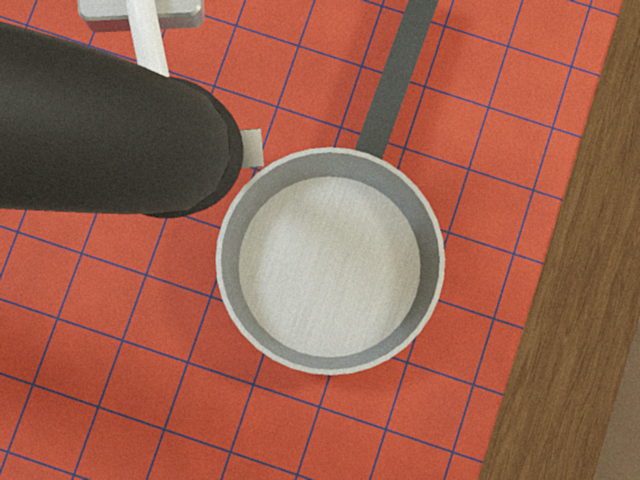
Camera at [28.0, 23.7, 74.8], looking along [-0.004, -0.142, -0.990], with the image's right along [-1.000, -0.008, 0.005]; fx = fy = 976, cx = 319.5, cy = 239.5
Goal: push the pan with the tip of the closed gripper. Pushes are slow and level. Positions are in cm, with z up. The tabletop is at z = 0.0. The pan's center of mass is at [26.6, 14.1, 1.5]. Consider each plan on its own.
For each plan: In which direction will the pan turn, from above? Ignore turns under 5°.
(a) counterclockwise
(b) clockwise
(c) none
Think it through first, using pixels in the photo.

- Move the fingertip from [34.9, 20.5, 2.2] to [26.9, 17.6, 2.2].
Center of mass: [334, 251]
Path: [221, 335] to [330, 297]
Looking along the push, its line passes 3.2 cm right of the center of mass.
Pushing on the right turns it counterclockwise.
Answer: a

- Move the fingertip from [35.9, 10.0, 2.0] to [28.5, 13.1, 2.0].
Center of mass: [334, 251]
Path: [211, 196] to [308, 237]
Looking along the push, its line passes 0.2 cm left of the center of mass.
That leaves almost no lever to turn it.
Answer: c

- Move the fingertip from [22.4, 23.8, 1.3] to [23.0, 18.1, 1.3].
Center of mass: [334, 251]
Path: [389, 381] to [381, 306]
Looking along the push, its line passes 3.2 cm right of the center of mass.
Pushing on the right turns it counterclockwise.
Answer: a

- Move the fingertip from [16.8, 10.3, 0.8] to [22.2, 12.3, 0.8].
Center of mass: [334, 251]
Path: [460, 205] to [391, 230]
Looking along the push, its line passes 0.1 cm right of the center of mass.
That leaves almost no lever to turn it.
Answer: c

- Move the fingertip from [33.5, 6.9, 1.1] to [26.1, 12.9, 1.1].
Center of mass: [334, 251]
Path: [245, 159] to [340, 237]
Looking along the push, its line passes 1.2 cm left of the center of mass.
Pushing on the left turns it clockwise.
Answer: b
